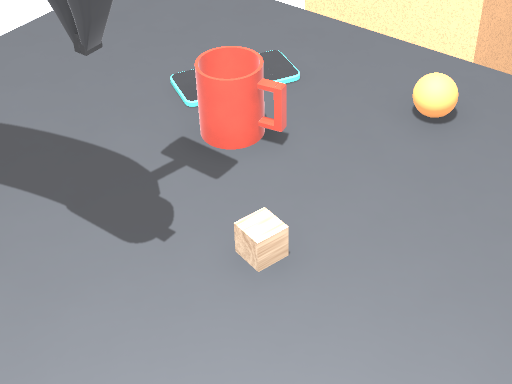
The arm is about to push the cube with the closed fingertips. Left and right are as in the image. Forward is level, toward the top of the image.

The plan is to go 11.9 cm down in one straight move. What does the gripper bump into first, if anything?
Nothing
